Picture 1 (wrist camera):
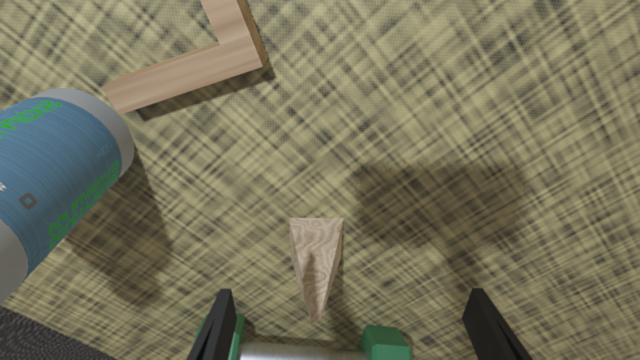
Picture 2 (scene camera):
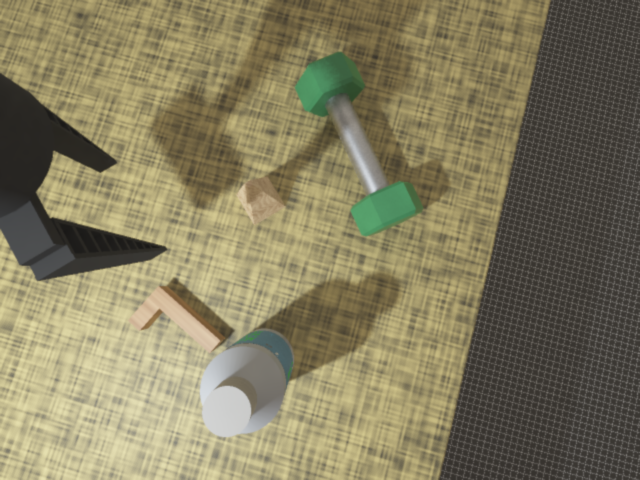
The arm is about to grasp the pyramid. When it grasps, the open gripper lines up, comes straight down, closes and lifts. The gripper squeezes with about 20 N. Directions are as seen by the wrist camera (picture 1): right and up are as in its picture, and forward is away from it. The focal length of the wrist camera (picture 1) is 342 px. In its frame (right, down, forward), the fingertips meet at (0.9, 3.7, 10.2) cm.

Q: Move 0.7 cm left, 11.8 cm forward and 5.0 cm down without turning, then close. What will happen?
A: The fingers miss it, and close on air.
